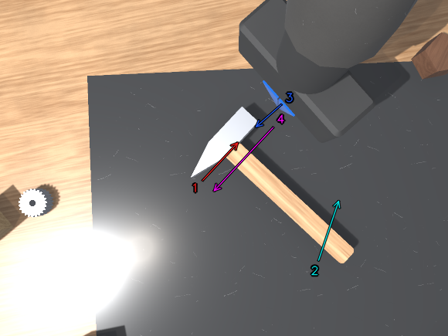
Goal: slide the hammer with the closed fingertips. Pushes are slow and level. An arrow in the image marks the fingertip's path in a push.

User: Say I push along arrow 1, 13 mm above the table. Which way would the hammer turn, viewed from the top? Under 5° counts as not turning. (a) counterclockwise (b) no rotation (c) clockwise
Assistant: b
